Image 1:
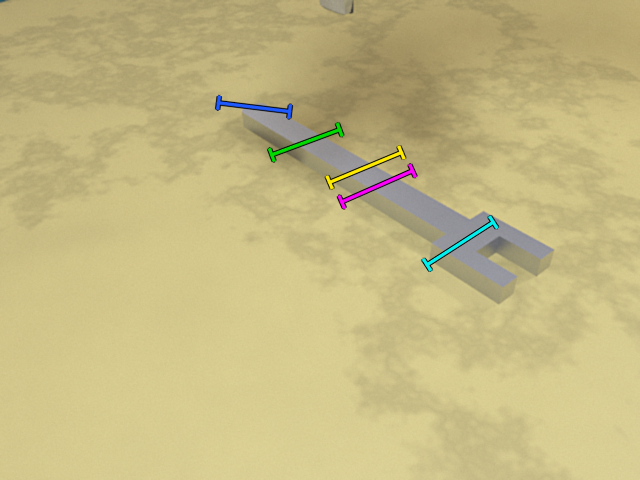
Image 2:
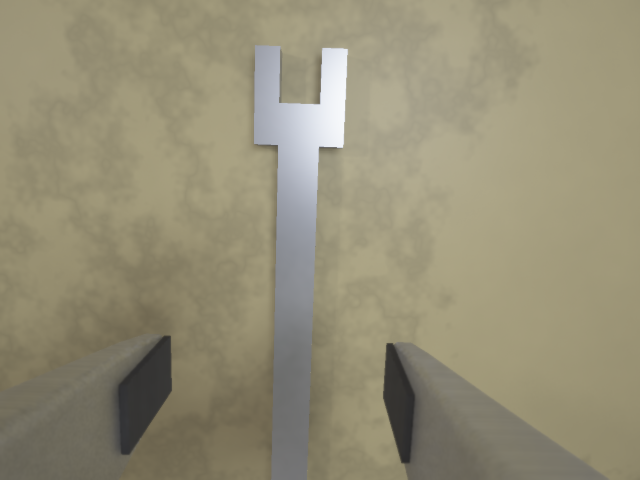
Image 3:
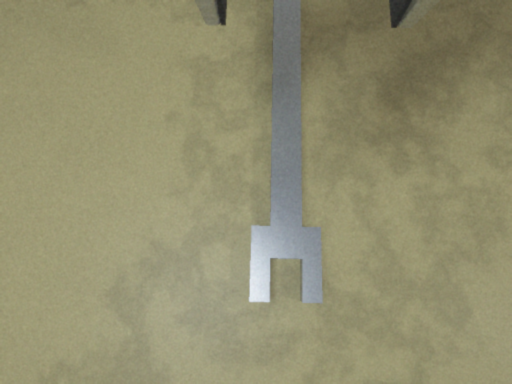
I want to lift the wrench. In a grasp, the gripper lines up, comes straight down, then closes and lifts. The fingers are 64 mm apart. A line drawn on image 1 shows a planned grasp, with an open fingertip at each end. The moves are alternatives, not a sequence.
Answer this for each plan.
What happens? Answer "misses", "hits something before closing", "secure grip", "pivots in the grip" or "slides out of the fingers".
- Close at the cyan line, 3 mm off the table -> pivots in the grip
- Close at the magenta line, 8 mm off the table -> secure grip
